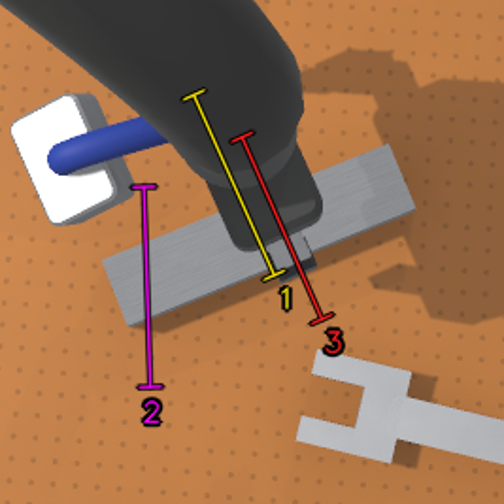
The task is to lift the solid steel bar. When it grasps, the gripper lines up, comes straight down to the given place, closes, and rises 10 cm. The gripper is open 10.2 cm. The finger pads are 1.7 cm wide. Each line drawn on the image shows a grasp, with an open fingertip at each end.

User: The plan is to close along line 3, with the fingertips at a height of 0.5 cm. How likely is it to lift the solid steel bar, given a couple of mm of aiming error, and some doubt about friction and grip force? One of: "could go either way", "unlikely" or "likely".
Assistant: likely
